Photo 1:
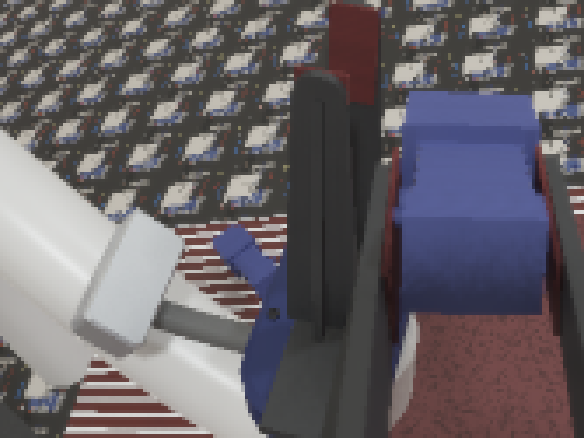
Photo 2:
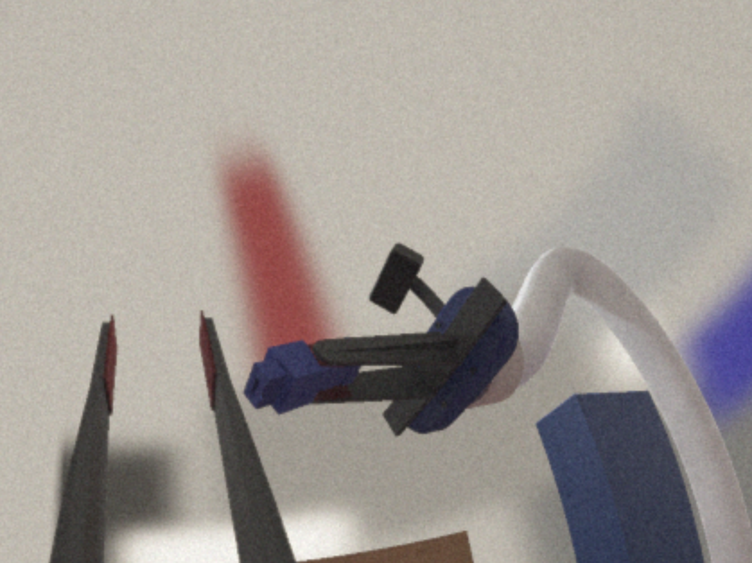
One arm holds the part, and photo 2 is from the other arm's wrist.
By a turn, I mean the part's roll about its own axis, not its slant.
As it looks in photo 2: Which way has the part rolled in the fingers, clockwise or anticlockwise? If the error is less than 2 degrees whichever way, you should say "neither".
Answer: Anticlockwise
